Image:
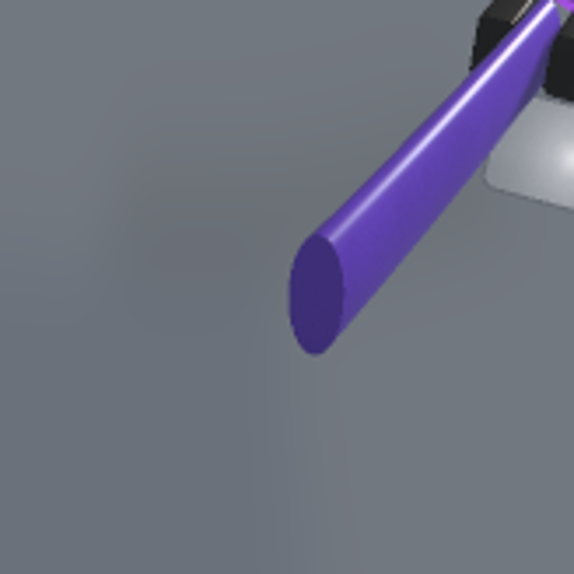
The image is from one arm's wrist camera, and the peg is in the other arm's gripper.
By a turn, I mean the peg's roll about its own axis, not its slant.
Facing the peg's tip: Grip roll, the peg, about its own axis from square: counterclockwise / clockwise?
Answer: counterclockwise
